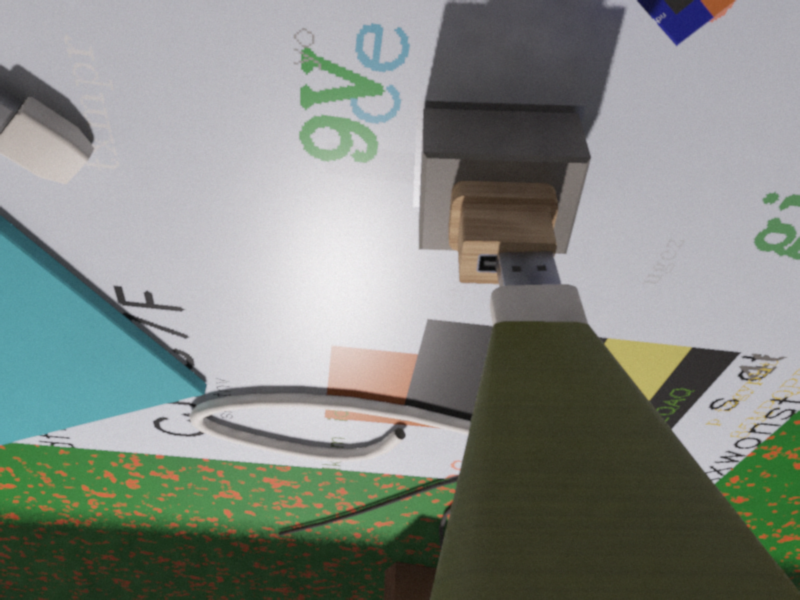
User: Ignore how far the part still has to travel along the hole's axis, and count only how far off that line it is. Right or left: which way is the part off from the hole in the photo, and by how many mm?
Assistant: Right, 3.8 mm
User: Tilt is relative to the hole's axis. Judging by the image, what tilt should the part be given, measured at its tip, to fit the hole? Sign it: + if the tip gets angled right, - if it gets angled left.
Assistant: 3°
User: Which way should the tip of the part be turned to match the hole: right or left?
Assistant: Right
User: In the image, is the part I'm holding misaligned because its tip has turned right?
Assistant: No
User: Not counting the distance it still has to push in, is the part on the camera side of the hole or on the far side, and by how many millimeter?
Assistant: On the camera side, 1.3 mm.
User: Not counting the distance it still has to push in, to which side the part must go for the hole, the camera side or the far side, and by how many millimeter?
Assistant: To the far side, 1.3 mm.
